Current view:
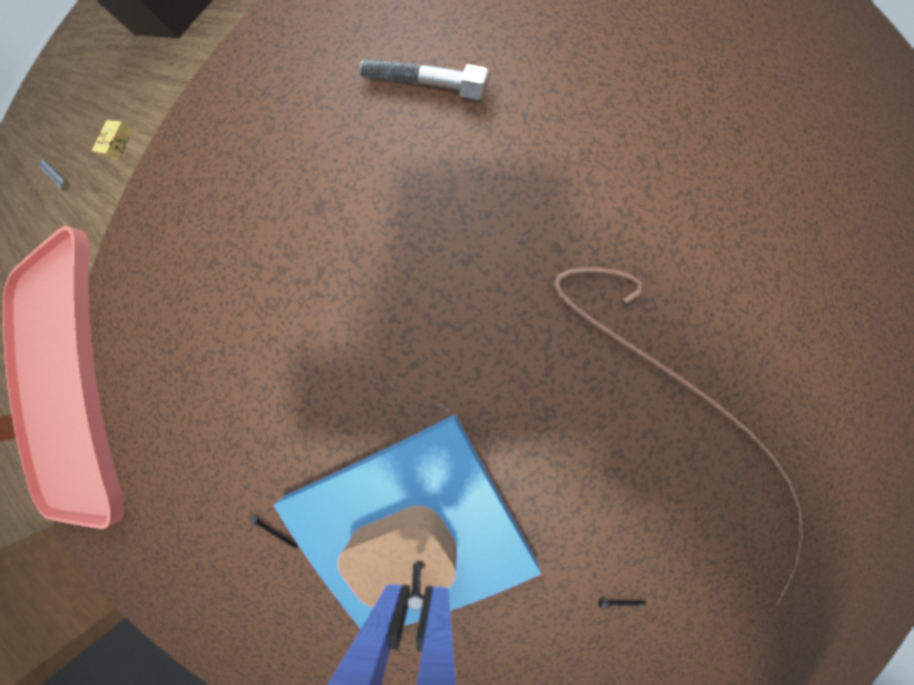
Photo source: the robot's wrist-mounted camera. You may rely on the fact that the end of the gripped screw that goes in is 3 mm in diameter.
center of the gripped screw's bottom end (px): (416,566)
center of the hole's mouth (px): (419,565)
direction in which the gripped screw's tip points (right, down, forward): [-0.12, 0.12, 0.99]
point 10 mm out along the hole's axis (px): (416,580)
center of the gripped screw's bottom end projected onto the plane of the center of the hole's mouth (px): (419,555)
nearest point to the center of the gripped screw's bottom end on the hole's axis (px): (417,576)

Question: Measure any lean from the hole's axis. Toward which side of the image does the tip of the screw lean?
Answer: Left

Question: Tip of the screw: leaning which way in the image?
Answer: Left

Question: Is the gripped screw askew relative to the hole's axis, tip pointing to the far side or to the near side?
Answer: far side

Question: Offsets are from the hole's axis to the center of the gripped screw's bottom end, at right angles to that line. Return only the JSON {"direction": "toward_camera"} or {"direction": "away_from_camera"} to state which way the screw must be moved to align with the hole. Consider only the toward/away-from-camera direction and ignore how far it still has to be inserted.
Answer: {"direction": "away_from_camera"}
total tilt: 10 degrees
